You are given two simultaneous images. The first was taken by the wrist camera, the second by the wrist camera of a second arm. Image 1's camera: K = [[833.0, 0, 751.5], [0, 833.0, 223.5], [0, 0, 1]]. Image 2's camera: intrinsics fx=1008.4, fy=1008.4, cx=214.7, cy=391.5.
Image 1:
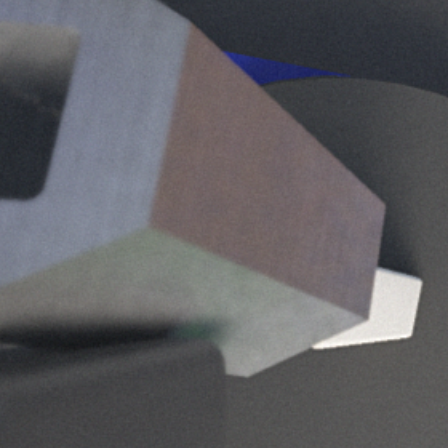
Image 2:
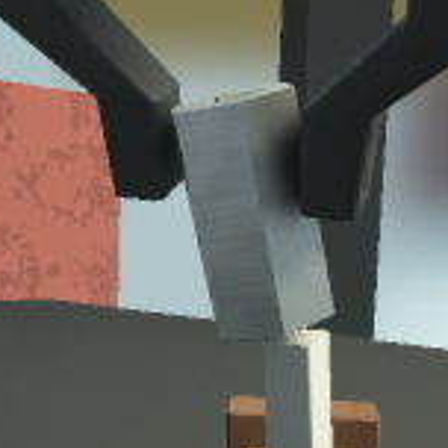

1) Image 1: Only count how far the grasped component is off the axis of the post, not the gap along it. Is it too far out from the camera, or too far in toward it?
Too far out from the camera, 1.1 mm.
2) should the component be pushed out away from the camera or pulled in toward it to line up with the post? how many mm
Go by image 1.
pulled in toward the camera, 1.1 mm
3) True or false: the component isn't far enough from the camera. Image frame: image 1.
False
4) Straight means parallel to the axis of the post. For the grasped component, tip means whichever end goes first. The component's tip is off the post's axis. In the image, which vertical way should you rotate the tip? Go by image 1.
Up
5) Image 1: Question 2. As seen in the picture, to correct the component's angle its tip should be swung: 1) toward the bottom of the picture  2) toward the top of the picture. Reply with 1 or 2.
2
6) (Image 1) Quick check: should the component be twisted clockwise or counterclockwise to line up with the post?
clockwise
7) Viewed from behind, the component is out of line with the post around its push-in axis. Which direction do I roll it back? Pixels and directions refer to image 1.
Clockwise
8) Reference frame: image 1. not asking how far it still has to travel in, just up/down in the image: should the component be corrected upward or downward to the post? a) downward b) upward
a
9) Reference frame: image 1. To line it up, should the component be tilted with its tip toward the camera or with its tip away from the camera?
Tilt it 5° with its tip away from the camera.
